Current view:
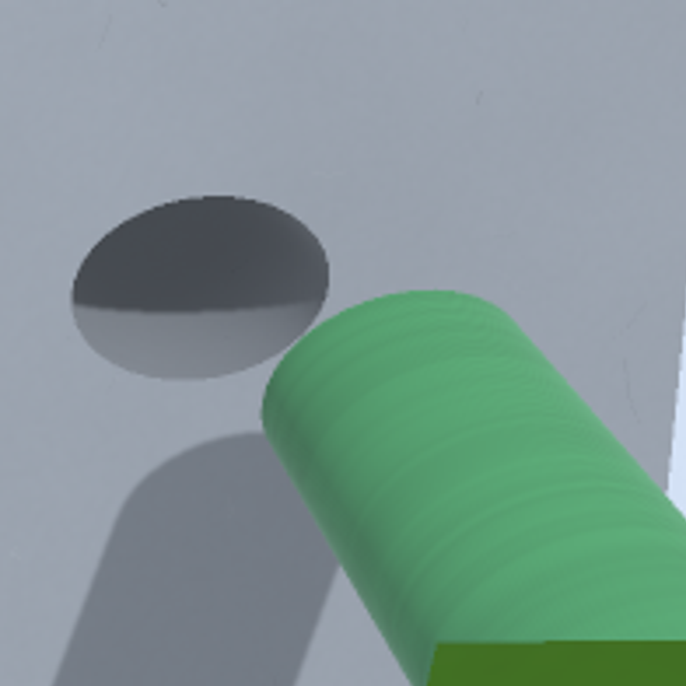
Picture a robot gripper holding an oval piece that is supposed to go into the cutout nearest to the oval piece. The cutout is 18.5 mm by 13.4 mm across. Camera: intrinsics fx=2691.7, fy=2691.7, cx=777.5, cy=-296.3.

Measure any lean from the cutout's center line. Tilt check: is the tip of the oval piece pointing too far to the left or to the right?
right
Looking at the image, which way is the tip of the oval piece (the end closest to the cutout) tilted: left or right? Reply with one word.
right
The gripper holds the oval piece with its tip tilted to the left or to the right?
The tip is tilted to the right.
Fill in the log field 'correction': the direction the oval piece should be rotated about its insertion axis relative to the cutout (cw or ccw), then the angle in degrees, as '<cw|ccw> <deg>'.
cw 11
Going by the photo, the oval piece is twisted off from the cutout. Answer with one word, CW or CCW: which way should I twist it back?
CW
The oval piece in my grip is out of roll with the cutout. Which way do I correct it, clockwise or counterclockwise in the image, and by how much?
Clockwise, by 11°.
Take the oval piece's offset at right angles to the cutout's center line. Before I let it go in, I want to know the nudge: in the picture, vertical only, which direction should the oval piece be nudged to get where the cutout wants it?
Up
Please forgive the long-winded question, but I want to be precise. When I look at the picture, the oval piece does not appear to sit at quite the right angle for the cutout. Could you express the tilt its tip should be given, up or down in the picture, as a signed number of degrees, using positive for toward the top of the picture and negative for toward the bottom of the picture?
-2°
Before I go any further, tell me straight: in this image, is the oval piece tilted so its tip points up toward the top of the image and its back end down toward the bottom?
Yes
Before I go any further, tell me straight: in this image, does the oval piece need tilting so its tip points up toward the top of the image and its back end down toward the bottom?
No
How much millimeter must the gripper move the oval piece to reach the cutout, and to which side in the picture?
7.9 mm to the left
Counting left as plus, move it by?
7.9 mm
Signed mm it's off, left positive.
-7.9 mm
